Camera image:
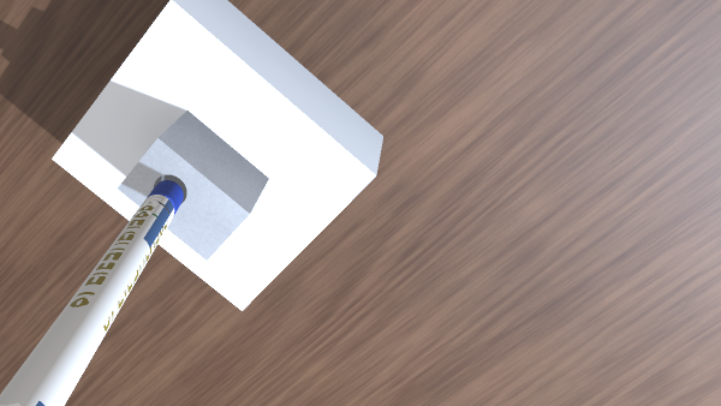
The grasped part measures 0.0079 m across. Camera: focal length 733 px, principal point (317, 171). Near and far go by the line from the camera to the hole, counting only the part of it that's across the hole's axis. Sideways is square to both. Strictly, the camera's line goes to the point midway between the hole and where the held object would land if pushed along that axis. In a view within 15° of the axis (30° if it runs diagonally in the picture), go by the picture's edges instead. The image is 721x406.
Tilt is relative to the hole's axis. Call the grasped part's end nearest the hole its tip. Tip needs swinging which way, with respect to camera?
Toward the camera.
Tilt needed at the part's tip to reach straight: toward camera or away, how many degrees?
Toward, 9.8°
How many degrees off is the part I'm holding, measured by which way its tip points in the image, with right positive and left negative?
-2.3°
